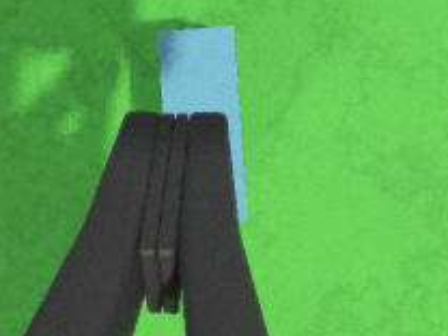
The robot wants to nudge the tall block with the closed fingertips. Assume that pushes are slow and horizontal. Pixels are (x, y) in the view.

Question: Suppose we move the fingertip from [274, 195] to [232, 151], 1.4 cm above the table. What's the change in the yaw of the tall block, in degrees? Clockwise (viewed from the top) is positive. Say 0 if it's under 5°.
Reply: 10
